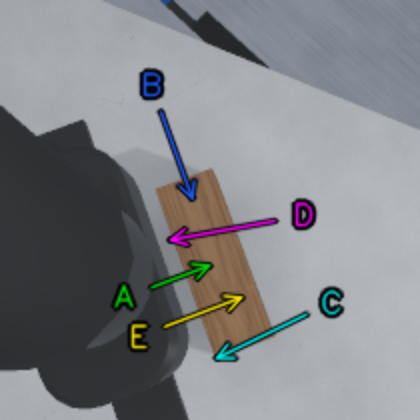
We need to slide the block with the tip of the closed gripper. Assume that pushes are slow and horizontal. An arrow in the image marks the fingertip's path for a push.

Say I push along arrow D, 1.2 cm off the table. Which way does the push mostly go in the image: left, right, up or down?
left

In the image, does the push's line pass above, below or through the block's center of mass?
Above it

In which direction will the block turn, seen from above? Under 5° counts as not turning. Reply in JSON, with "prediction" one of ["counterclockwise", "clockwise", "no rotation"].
{"prediction": "counterclockwise"}
